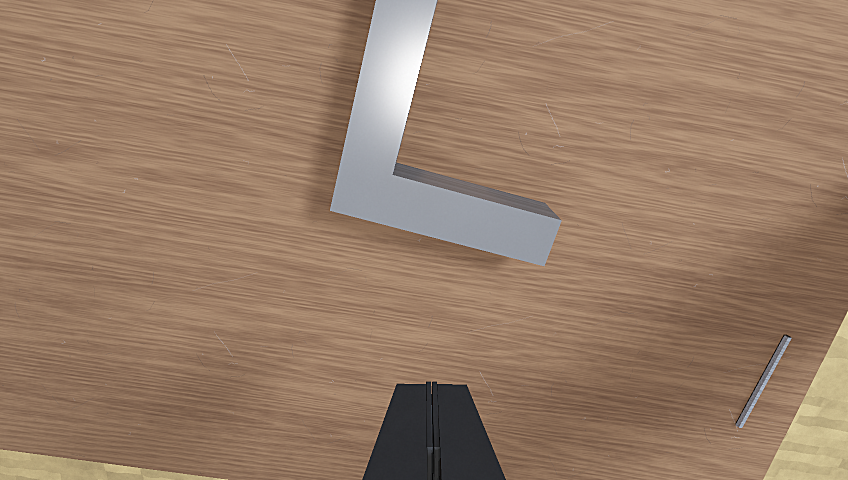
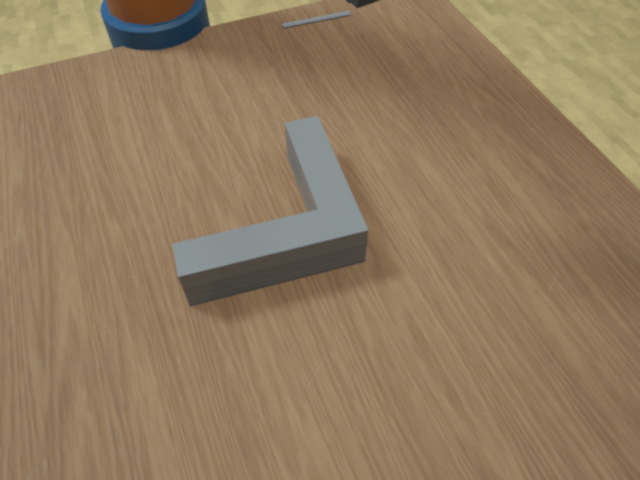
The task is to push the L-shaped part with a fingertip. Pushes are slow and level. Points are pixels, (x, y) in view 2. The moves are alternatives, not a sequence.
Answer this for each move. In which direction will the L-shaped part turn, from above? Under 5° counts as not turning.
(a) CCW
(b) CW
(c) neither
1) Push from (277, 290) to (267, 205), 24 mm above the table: b
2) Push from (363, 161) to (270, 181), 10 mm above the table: a
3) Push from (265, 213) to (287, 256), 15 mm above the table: a
